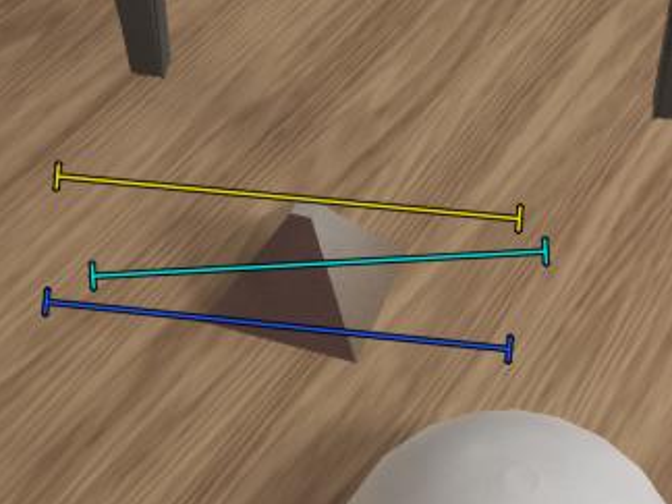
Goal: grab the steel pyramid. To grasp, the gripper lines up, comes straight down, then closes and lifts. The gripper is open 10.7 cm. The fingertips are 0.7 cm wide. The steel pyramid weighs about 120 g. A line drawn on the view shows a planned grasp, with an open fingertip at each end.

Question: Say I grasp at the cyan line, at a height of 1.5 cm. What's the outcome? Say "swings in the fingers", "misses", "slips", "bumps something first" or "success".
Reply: slips
